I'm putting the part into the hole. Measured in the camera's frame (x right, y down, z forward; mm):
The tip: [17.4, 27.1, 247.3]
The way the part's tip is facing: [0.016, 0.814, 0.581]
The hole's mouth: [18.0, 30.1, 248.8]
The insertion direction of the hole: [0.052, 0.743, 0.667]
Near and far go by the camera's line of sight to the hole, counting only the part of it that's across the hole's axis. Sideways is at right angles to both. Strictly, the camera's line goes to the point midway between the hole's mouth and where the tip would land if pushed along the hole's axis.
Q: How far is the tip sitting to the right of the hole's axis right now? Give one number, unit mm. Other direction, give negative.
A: -0.4

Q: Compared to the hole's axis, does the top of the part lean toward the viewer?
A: no

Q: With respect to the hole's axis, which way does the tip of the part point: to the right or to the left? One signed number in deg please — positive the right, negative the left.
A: -2

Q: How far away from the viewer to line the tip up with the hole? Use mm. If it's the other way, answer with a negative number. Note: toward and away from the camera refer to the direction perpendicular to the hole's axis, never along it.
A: -0.9
